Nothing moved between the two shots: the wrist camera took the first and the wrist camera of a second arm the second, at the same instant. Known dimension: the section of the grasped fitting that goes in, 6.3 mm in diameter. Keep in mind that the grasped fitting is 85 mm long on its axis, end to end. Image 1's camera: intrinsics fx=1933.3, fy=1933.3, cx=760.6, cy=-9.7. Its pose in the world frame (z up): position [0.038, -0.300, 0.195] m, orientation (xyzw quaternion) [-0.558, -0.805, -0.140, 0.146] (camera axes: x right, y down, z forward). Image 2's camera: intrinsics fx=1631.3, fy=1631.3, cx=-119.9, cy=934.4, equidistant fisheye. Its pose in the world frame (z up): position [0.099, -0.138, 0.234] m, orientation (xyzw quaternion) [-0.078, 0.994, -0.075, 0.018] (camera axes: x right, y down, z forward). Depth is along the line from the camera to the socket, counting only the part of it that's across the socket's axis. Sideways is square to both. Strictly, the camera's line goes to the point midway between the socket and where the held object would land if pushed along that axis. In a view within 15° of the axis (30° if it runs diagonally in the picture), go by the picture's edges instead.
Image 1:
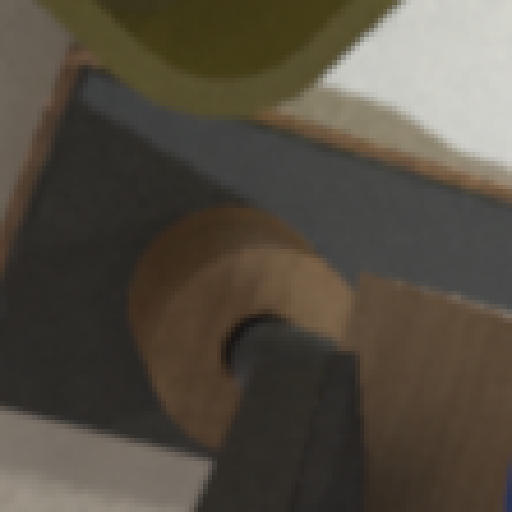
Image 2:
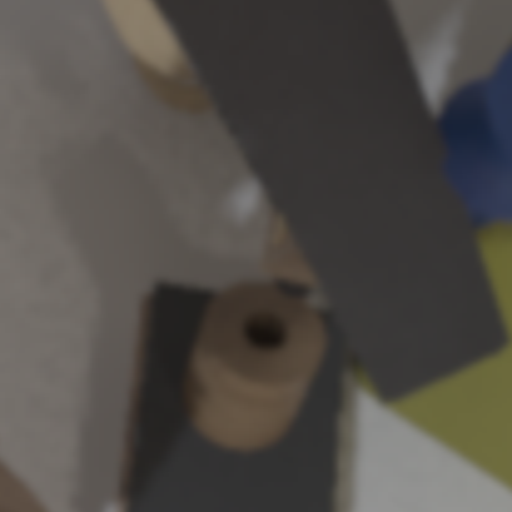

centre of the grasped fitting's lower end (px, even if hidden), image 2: (294, 278)
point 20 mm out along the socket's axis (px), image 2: (293, 258)
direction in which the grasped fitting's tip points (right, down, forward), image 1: [-0.69, -0.06, 0.72]
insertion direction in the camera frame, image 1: [-0.39, -0.06, 0.92]
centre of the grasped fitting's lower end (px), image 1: (264, 358)
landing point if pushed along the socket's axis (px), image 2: (277, 320)
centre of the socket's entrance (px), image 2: (265, 331)
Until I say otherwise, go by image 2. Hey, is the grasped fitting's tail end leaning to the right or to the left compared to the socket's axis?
right
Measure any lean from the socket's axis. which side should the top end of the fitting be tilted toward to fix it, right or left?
left
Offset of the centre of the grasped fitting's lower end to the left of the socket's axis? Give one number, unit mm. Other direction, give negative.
-1.1
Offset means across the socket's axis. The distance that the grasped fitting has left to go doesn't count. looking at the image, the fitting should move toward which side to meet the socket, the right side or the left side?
the left side
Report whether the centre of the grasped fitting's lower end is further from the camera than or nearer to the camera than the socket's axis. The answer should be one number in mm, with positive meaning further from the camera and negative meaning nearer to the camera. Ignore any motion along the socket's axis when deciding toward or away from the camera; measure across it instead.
+2.6
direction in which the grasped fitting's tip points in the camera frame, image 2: [-0.04, -0.21, 0.98]
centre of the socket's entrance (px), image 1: (261, 351)
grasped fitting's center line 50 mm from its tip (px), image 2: (424, 197)
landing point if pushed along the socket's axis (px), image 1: (242, 324)
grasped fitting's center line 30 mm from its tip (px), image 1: (493, 447)
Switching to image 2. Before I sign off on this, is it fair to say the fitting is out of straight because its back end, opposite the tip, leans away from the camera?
No
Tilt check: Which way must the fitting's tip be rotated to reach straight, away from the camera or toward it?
The tip must be rotated 17.8° toward the camera.
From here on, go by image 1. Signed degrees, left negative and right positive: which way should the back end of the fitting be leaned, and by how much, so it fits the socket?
-21.0°
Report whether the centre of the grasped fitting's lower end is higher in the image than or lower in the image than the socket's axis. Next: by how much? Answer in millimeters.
higher, 2.4 mm
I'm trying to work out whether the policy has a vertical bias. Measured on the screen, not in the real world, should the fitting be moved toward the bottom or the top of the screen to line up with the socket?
Bottom
